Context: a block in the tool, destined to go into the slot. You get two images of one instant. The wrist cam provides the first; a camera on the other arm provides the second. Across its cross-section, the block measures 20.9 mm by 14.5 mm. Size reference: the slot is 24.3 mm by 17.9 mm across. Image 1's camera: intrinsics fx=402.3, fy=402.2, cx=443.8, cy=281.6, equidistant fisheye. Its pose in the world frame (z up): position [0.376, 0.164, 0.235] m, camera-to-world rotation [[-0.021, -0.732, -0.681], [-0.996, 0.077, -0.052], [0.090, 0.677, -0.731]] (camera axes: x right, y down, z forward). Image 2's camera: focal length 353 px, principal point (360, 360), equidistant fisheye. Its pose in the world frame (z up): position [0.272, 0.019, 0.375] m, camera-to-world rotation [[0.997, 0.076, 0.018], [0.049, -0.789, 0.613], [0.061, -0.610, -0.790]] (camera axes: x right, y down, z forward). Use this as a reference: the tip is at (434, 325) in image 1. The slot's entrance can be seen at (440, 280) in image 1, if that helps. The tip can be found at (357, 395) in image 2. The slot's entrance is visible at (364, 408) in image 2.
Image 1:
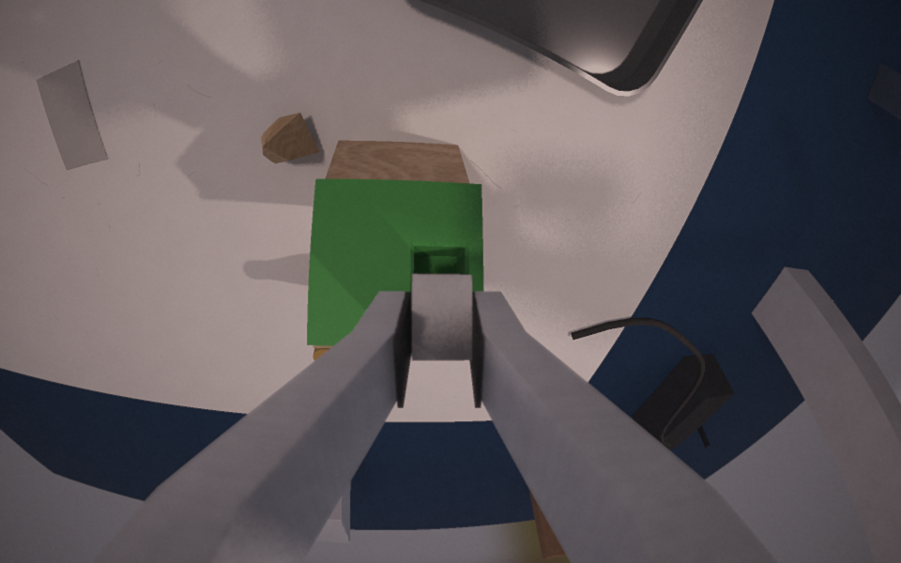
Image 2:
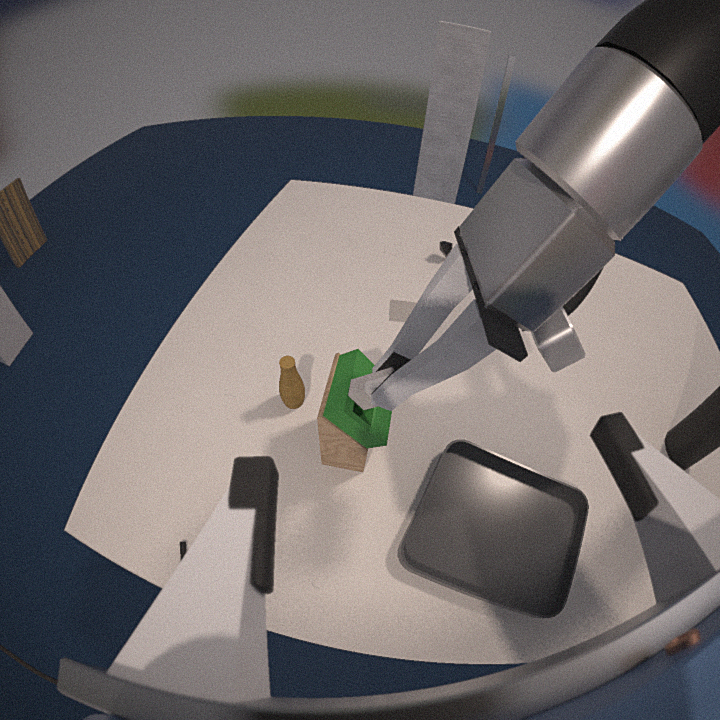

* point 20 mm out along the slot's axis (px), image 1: (448, 271)
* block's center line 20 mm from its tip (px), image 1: (438, 321)
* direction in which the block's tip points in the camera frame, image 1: [-0.08, 0.17, 0.98]
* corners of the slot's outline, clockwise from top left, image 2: (357, 391), (375, 406), (371, 425), (353, 410)
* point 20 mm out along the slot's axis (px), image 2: (386, 404)
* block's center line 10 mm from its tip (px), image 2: (368, 391)
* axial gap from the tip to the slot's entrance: 3.7 mm
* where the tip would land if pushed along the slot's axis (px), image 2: (353, 396)
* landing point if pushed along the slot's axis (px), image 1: (432, 326)
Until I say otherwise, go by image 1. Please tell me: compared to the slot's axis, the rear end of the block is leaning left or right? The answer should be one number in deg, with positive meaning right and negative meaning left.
-3
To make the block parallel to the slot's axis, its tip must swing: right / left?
left
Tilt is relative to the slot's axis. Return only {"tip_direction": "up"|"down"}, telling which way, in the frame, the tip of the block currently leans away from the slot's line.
{"tip_direction": "down"}
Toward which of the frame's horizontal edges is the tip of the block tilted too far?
Toward the bottom edge
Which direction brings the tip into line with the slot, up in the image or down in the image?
up
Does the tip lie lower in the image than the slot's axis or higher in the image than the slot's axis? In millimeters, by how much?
15.5 mm lower
